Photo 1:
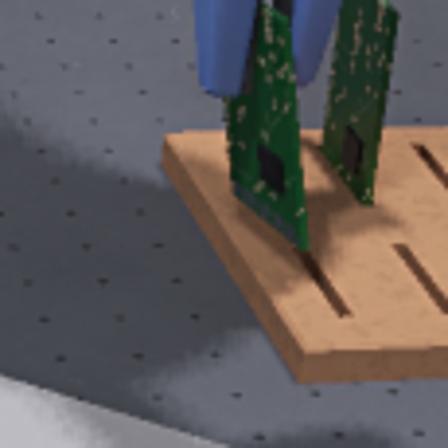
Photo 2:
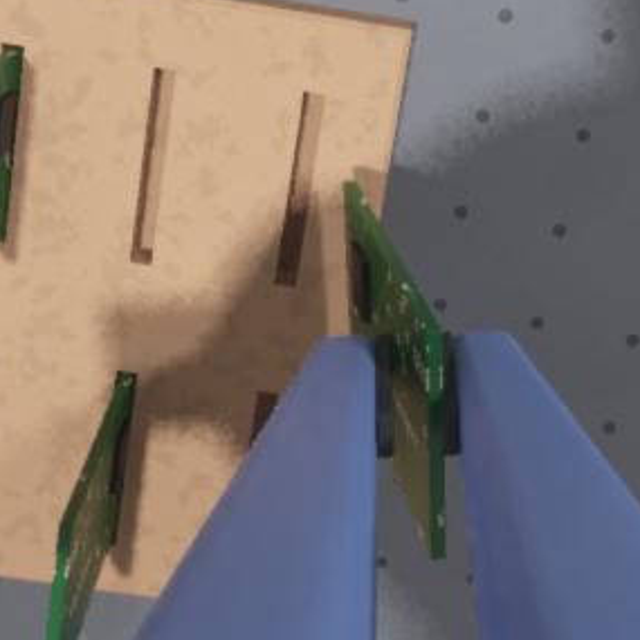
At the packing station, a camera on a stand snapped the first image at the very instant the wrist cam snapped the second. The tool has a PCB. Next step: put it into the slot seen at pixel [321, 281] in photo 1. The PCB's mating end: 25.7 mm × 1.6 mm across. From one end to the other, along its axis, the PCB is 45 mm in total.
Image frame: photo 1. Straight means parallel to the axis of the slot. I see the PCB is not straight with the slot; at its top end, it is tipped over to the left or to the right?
It is tipped to the left.
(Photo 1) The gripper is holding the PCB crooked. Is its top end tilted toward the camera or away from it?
toward
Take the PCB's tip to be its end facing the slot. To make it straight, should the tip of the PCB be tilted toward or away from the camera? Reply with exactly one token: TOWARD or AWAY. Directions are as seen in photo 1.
TOWARD
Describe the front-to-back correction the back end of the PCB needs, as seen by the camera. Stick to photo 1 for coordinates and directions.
Leaning away from the camera
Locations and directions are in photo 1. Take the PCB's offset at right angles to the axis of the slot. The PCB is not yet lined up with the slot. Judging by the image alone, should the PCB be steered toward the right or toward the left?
Toward the right
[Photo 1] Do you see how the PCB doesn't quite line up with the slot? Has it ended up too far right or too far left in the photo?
It's ended up too far left.
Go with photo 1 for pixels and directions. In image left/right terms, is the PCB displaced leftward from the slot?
Yes
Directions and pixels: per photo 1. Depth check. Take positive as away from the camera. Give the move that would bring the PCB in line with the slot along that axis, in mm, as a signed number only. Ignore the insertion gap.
-4
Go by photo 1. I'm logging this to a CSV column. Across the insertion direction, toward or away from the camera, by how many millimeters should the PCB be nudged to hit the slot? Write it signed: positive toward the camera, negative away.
4
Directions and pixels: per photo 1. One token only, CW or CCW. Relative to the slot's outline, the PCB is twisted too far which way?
CCW
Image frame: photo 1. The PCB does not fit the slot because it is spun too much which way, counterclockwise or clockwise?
counterclockwise
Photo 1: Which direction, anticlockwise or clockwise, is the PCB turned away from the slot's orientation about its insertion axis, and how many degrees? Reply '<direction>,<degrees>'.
anticlockwise,11.4
